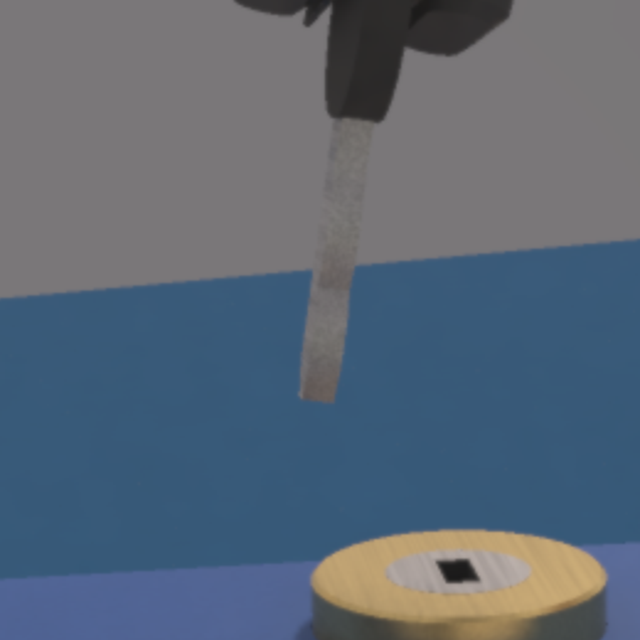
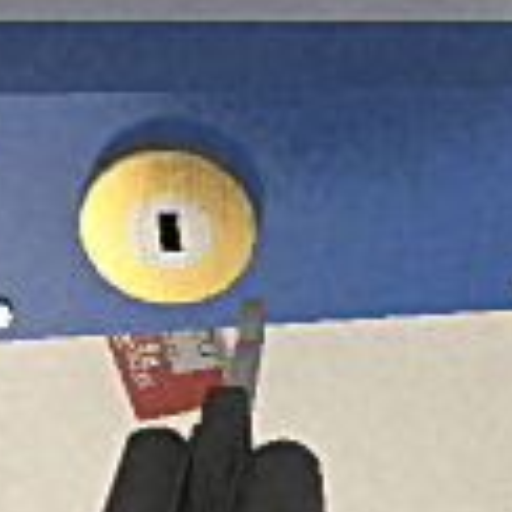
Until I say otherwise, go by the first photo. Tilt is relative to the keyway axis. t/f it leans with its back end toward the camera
false
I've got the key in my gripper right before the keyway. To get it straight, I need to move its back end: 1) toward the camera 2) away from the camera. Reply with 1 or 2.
1
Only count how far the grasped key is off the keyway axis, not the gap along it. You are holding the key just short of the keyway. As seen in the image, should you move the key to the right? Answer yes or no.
Yes
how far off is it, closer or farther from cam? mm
farther, 2.2 mm
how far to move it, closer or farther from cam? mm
closer, 2.2 mm
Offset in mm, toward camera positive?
-2.2 mm
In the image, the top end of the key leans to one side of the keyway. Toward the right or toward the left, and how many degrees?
Toward the right, 9.2°
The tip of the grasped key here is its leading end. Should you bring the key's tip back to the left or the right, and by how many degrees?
The right, 9.2°
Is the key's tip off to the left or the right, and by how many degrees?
The left, 9.2°
